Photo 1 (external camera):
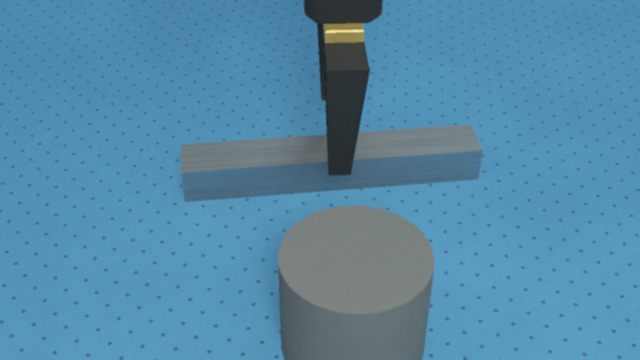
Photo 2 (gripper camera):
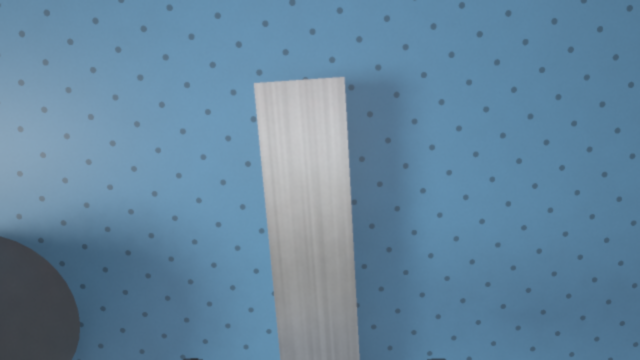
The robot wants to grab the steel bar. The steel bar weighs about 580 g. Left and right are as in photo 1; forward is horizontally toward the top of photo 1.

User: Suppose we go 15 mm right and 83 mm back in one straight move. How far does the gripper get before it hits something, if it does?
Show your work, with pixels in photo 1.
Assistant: Path of the gripper's tip: (335, 132) to (371, 242)
Height above the table: 30 mm to 30 mm
After 40 mm, a finger hits the plastic cylinder at (355, 205).
Answer: About 40 mm
